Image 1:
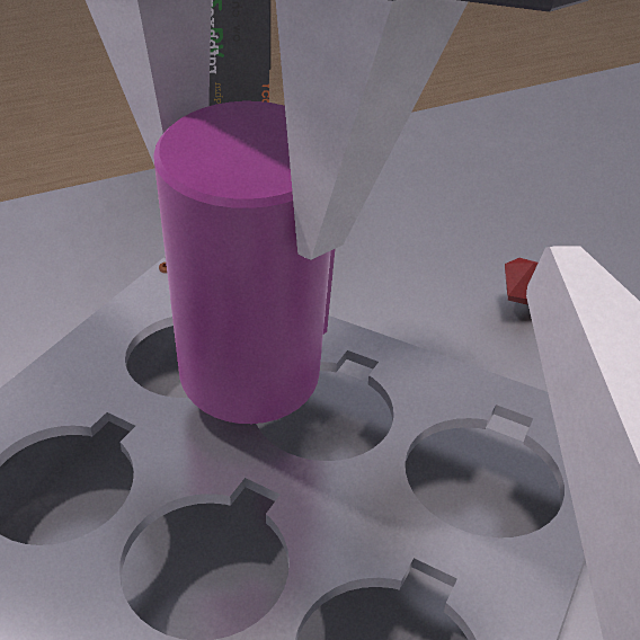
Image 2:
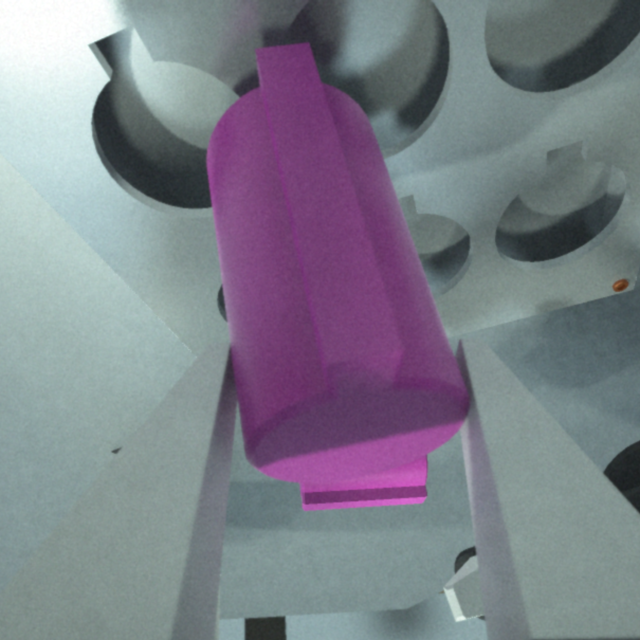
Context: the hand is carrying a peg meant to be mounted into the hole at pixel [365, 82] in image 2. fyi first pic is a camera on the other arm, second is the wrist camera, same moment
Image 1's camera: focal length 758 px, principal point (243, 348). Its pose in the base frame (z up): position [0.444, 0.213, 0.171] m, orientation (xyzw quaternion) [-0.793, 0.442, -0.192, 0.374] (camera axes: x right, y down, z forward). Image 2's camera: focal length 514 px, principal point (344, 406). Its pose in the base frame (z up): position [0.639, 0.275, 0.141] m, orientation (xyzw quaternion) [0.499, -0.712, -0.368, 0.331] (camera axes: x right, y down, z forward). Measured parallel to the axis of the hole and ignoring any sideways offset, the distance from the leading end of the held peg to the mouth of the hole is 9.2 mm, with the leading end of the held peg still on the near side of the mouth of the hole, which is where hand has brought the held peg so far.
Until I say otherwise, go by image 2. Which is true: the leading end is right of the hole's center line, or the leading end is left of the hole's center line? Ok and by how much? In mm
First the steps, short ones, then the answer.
Leading end at (292, 162), hole at (365, 82)
Gap along the axis ≈ 9.2 mm
Pushed straight in, it lands at (290, 137)
Its miss has a component of 82.0 px left
Scale that way ≈ 4.47 px/mm
Offset = 82.0 / 4.47 = 18.3 mm
Answer: 18.3 mm left

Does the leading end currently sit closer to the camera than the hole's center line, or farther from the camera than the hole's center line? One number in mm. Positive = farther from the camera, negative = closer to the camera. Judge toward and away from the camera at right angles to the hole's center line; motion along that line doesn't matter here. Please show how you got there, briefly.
Image 2: leading end at (292, 162), hole at (365, 82)
Image 1: leading end at (249, 370), hole at (322, 407)
Let g be the gap along the axis, d the offset away from image 2's camera, and s the offset to the right in image 2
s ≈ -18.3 mm
In image 2 it looks 9.9 mm out along the axis: 0.47 g + 0.87 d + 0.13 s = 9.9
In image 1 it looks 8.7 mm out along the axis: 0.71 g - 0.58 d - 0.4 s = 8.7
Solving: g = 9.3 mm, d = 9.1 mm
Answer: 9.1

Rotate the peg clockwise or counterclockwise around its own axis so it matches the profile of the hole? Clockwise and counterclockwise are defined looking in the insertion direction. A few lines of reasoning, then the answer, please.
Across its leading end, its midline runs from (214, 172) to (368, 151)
Matched to the hole, that would run from (222, 190) to (366, 132)
So it's rolled about 16° clockwise
Answer: counterclockwise

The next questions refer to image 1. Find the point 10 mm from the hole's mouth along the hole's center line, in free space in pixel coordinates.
(324, 380)

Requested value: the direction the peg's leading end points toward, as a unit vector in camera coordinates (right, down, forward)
[0.01, 0.67, 0.74]

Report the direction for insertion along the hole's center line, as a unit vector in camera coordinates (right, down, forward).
[0.03, 0.76, 0.65]

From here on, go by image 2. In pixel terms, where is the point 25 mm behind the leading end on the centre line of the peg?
(312, 244)

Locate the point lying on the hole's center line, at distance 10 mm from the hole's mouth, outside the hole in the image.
(371, 108)

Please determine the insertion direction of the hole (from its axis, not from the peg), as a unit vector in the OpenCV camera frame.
[-0.10, -0.85, 0.51]

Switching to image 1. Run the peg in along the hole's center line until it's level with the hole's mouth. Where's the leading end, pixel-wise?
(249, 395)

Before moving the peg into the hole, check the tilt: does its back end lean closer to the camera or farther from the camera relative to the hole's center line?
closer

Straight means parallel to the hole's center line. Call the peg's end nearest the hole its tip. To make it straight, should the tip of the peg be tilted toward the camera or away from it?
The tip should be tilted 7° toward the camera.
